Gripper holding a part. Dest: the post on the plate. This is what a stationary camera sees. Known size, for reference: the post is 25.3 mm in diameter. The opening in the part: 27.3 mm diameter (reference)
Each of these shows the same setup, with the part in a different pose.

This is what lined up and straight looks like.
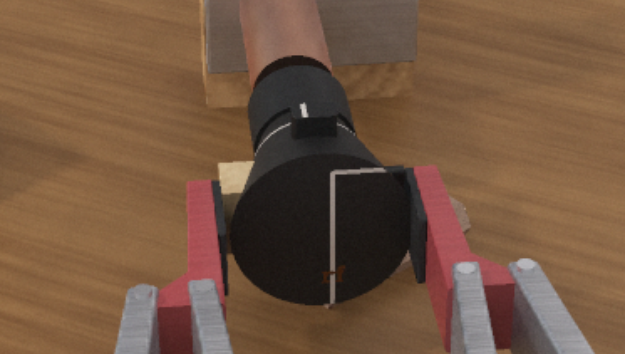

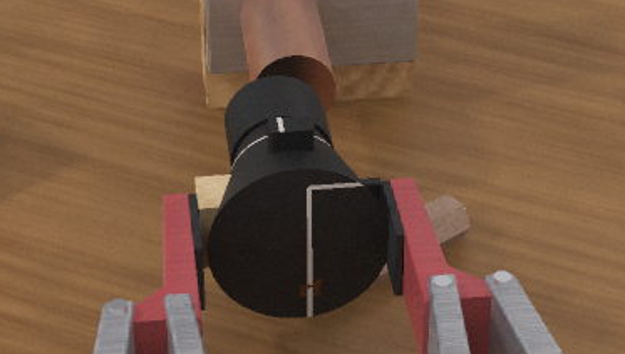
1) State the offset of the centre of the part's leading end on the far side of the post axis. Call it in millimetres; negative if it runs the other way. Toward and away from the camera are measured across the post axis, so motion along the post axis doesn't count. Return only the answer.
1
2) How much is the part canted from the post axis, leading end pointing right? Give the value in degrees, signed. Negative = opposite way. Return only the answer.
-0.6
